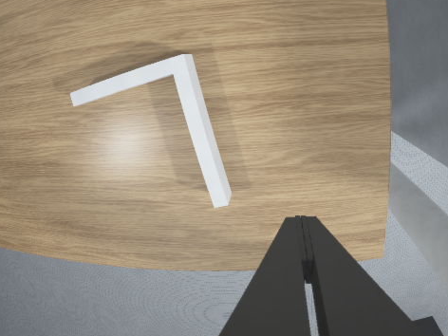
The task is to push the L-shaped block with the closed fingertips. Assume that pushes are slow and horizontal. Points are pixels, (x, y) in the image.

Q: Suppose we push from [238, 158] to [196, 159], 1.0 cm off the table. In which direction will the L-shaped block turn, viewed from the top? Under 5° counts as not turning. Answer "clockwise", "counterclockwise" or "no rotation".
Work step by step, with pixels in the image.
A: In the image, it goes mostly left.
The center of mass is at [165, 109].
The push's line passes below the center of mass.
Pushing left, below the center of mass, turns it clockwise.
Answer: clockwise
